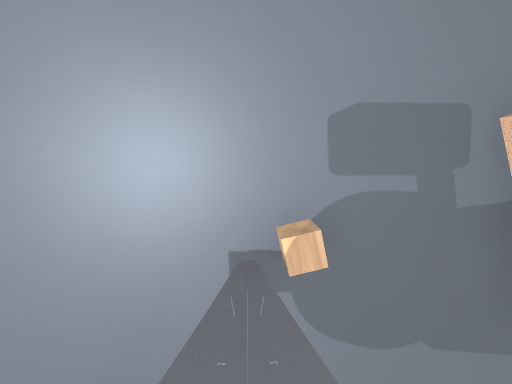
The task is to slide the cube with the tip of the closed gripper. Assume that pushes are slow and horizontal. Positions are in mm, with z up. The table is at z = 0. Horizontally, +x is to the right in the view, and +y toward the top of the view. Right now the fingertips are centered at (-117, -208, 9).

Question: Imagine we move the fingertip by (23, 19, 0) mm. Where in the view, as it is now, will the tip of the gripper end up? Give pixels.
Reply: (288, 230)

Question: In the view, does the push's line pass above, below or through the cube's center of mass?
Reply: Above it

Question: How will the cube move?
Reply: It slides, and turns clockwise by about 30° (seen from above).

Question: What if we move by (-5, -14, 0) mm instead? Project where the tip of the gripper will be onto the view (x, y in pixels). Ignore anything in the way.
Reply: (239, 285)

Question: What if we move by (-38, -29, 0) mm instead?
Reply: (182, 311)
